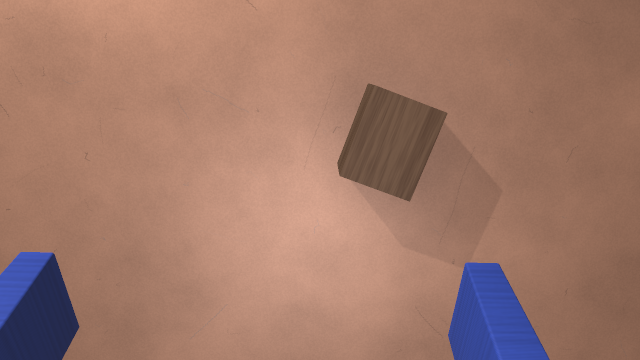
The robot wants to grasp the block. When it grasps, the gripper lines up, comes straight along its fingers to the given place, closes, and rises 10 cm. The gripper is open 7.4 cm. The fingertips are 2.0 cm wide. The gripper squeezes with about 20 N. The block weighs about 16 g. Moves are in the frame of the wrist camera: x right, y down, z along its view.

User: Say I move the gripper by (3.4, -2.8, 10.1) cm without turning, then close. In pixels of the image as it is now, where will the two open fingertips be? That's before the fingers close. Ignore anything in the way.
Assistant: (284, 162) and (472, 167)

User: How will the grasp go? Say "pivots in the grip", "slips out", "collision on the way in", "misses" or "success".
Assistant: success

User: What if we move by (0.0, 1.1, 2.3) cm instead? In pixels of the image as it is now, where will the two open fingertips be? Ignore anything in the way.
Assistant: (117, 316) and (429, 323)

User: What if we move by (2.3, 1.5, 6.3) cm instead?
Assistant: (239, 294) and (473, 299)

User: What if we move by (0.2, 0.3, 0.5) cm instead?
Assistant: (90, 299) and (458, 308)
